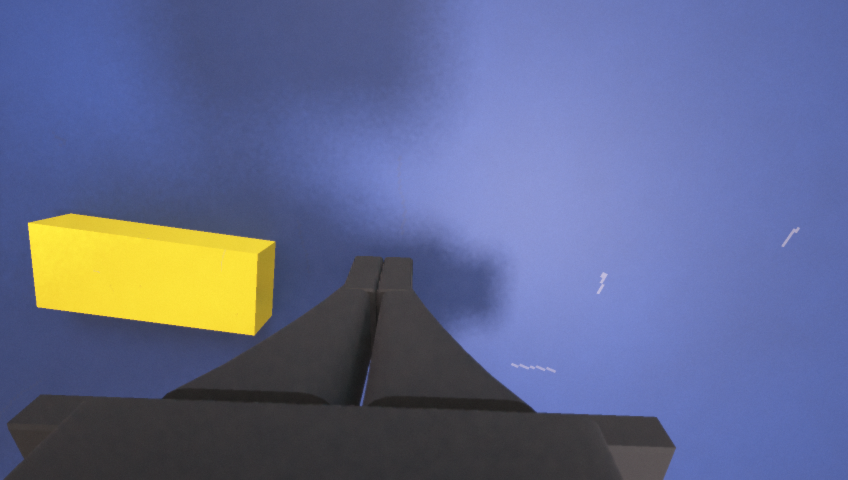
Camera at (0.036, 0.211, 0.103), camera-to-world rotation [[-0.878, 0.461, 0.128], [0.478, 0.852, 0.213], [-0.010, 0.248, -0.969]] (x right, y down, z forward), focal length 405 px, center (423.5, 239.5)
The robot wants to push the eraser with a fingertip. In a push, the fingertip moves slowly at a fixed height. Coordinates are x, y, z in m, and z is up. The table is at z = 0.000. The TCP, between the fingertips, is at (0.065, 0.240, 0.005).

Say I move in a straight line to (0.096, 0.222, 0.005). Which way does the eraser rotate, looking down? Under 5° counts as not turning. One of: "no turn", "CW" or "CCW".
no turn

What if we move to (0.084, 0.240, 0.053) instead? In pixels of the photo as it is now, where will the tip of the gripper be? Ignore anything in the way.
(241, 461)
